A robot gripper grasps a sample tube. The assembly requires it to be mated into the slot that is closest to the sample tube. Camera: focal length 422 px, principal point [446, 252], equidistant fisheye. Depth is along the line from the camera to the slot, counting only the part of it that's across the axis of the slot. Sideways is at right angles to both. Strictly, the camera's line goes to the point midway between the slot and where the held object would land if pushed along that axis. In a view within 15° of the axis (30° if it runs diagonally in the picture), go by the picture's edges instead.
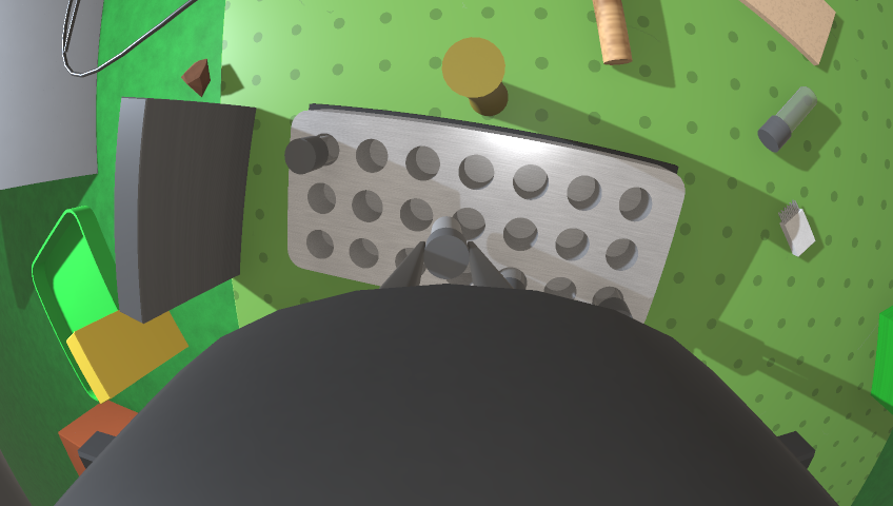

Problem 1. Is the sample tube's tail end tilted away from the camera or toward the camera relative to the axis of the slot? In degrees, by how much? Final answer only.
toward, 9 deg

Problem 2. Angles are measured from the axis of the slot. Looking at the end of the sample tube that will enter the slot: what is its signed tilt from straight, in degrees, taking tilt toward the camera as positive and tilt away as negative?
-9°

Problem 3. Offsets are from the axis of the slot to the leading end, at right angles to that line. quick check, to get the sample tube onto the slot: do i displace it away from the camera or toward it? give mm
toward the camera, 4.1 mm

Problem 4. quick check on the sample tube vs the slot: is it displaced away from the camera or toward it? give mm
away from the camera, 4.1 mm

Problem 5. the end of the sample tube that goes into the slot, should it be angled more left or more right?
right

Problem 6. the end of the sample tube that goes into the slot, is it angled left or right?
left

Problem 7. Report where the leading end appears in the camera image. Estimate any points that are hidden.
[446, 230]

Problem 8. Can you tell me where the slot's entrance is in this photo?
[467, 224]

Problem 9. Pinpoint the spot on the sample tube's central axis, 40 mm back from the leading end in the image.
[446, 254]

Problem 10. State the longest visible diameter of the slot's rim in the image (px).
35 px

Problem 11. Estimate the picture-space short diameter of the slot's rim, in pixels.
33 px

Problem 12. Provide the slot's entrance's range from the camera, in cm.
19.6 cm

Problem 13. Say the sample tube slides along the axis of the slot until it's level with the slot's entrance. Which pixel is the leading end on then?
[450, 224]

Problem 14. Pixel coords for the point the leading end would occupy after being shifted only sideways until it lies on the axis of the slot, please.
[465, 230]
